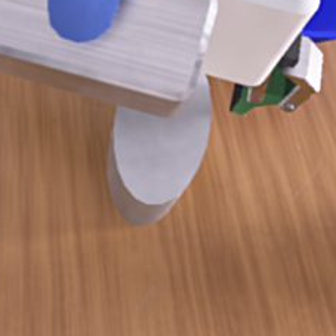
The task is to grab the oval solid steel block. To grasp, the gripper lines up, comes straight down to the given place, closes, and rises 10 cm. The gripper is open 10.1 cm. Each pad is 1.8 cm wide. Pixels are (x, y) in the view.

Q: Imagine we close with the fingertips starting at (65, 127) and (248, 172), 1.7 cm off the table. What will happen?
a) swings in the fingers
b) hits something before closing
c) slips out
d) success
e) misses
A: d
